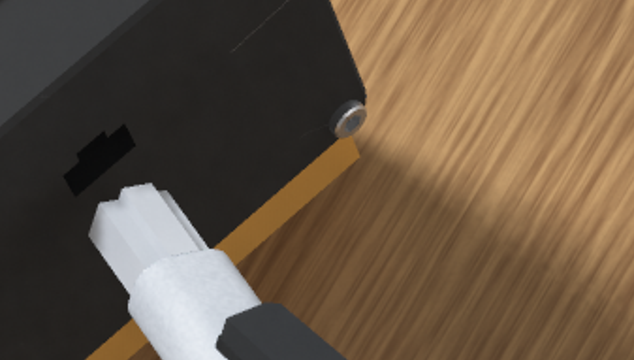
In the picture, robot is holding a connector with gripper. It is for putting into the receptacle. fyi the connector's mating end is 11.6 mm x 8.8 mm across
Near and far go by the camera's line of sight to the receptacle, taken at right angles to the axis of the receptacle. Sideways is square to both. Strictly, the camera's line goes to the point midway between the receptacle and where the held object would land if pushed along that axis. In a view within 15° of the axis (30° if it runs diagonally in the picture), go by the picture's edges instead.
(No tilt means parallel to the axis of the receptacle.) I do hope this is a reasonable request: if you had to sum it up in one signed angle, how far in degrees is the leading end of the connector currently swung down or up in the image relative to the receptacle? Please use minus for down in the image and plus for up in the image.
+8°
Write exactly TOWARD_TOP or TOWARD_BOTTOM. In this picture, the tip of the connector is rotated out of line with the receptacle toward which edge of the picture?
TOWARD_TOP
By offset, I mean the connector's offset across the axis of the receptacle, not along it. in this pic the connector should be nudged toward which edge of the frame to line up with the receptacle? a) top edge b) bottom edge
a
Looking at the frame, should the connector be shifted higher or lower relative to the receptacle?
Higher
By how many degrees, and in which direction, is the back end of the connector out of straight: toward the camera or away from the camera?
5°, toward the camera
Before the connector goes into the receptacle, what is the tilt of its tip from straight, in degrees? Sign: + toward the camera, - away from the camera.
-5°
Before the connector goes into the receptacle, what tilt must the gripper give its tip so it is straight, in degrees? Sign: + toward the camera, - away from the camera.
+5°
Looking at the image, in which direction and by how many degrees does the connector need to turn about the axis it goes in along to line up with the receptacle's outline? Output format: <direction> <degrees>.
counterclockwise 35
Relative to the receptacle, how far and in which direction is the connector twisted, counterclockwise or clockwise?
It's twisted 35° clockwise.
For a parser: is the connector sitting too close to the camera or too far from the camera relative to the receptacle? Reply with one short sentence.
It is too close to the camera.
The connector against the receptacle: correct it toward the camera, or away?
away
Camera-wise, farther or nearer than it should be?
Nearer
